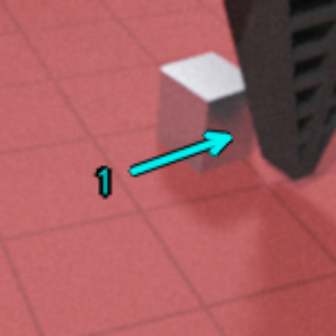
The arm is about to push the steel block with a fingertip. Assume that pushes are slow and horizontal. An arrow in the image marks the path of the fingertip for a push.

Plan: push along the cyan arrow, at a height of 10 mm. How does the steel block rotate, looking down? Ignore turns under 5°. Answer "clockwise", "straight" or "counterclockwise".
counterclockwise
